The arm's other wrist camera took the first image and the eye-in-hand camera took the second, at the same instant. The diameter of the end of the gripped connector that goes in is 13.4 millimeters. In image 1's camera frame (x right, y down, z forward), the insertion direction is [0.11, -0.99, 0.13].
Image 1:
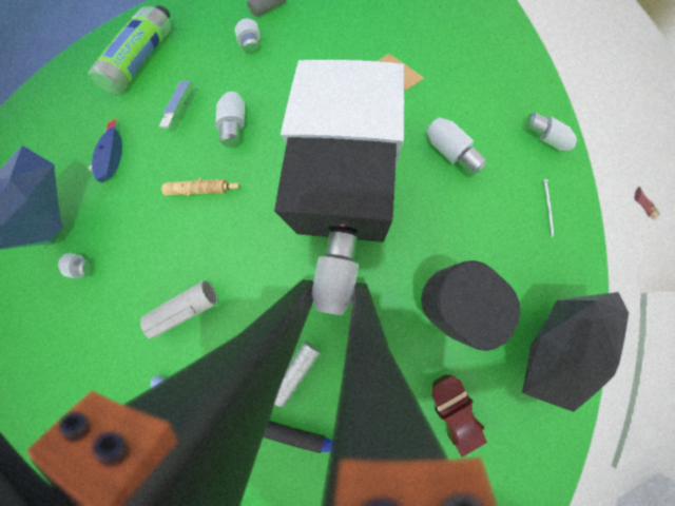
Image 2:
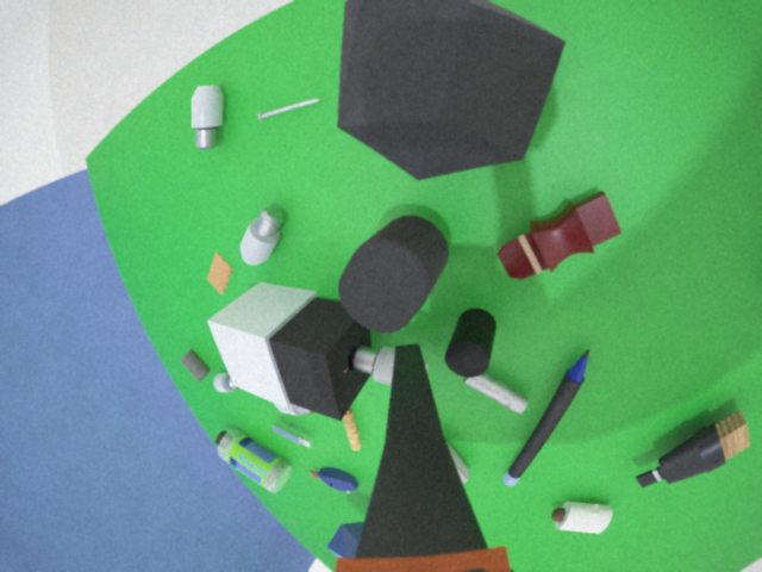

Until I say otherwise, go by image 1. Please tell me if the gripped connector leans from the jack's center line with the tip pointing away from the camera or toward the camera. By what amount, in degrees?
0 degrees

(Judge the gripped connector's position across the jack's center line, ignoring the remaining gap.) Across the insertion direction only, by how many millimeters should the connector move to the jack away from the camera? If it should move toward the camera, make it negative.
-1.9 mm

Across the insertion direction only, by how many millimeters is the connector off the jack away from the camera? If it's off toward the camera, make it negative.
+1.9 mm

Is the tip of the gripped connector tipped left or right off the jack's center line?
right

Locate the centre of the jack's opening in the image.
(343, 229)

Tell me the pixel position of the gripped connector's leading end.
(343, 231)

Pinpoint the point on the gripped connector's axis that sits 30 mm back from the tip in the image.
(332, 295)

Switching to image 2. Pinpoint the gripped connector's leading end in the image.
(356, 356)

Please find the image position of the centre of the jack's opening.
(354, 358)

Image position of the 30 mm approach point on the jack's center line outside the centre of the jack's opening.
(408, 371)

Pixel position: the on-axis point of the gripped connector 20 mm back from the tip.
(391, 366)

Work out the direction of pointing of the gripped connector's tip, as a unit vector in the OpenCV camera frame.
[-0.92, -0.20, 0.35]

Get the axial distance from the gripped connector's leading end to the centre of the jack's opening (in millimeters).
0.5 mm

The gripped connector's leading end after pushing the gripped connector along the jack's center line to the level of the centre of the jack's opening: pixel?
(355, 356)

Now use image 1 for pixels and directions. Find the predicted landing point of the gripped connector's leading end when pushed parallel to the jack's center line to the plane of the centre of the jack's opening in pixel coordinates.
(343, 230)

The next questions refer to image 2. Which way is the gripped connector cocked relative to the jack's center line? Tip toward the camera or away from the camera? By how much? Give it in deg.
toward, 3 degrees
